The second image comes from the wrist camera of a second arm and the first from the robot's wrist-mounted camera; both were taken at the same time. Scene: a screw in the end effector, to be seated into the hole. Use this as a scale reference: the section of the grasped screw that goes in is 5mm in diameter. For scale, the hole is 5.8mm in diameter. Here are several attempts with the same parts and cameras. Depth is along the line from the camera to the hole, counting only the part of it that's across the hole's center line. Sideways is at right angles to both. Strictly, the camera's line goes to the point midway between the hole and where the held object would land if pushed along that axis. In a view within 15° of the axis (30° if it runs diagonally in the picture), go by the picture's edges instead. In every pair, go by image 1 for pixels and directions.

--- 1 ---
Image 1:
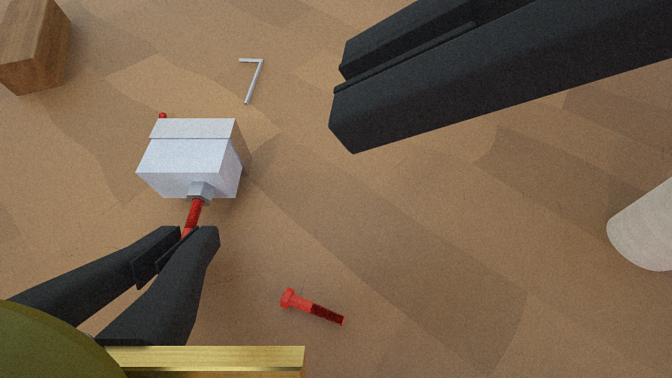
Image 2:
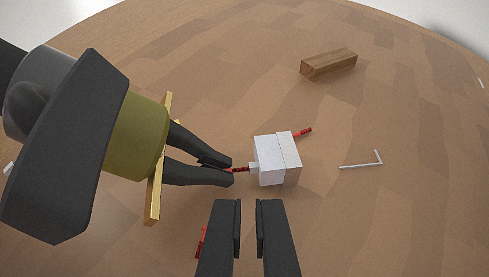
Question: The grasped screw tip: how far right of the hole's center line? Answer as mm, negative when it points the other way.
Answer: 0.0
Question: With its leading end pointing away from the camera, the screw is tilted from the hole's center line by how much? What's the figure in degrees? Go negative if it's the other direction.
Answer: 0
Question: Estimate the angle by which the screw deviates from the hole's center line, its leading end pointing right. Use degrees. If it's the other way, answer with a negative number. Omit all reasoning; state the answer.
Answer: 0
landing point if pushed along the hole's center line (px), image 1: (198, 201)
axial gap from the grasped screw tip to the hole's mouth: 0.1 mm

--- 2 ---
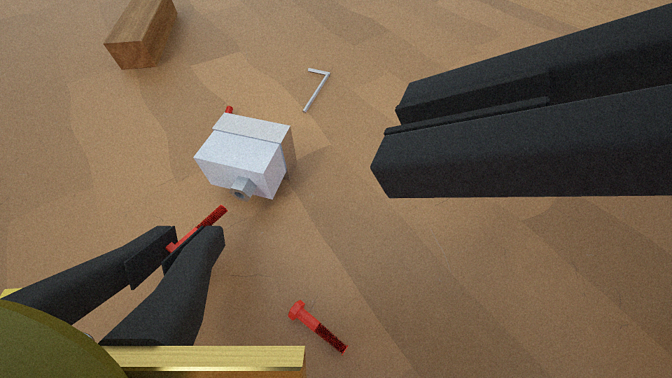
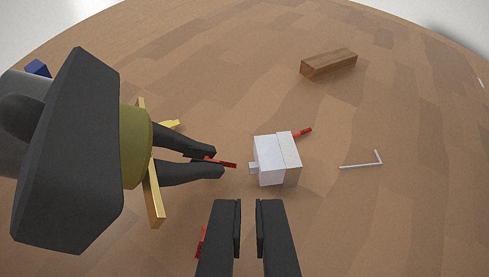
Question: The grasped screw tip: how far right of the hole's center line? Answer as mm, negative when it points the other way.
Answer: -3.3
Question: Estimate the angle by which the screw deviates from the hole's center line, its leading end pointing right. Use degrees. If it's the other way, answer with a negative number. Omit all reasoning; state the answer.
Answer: 17
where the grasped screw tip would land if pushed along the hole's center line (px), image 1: (234, 190)
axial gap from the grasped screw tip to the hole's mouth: 10.8 mm

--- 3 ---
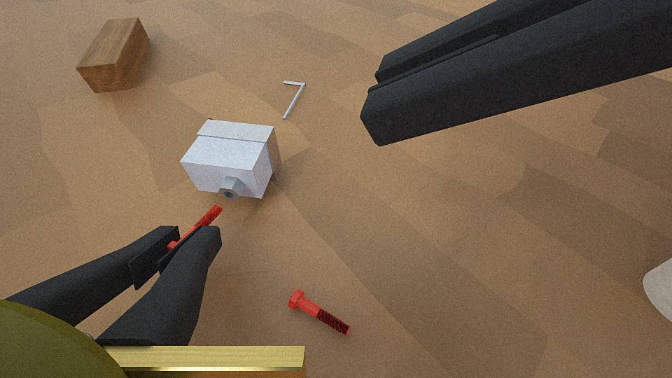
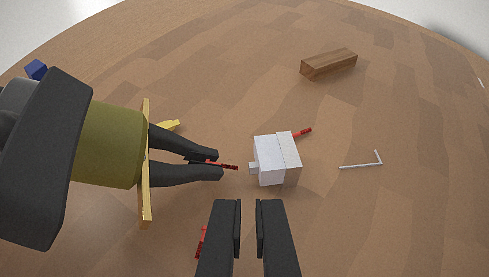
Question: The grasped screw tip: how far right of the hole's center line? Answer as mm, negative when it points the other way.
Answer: -1.5
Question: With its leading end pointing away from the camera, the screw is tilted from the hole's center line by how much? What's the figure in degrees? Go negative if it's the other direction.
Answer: 2
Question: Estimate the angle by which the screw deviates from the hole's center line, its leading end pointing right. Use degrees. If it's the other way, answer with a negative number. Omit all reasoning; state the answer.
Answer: 15
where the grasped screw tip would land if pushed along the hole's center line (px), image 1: (226, 193)
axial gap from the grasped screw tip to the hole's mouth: 9.5 mm

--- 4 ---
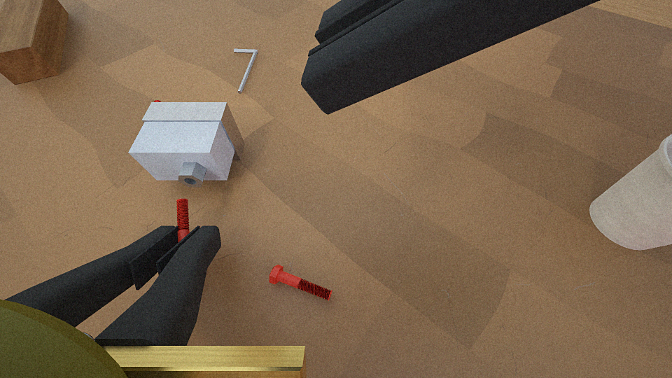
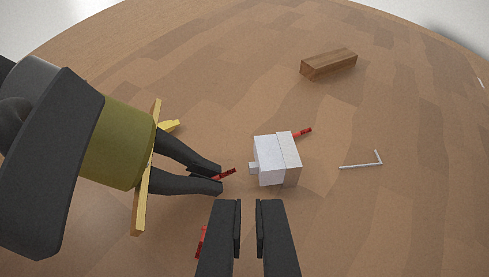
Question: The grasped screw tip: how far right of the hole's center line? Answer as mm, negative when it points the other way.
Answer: -0.6
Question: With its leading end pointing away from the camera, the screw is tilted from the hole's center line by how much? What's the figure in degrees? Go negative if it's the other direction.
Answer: -4
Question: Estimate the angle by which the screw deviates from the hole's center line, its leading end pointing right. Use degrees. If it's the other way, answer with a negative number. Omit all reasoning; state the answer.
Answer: -18
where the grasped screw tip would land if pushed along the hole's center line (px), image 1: (189, 179)
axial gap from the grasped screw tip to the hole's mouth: 11.9 mm

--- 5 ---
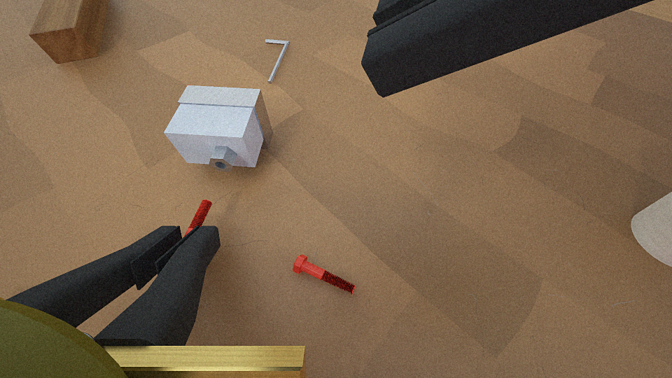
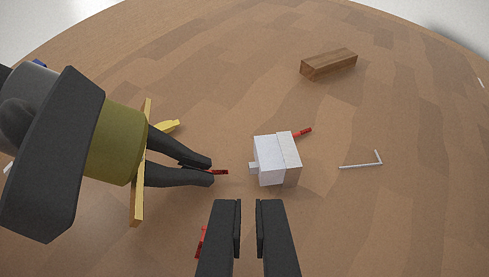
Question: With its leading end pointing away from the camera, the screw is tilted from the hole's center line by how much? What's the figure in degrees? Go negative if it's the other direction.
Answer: -3
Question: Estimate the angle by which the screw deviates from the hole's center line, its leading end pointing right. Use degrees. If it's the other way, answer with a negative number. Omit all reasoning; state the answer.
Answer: 4
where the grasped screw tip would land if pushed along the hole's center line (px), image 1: (219, 171)
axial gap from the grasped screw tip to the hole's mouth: 18.5 mm
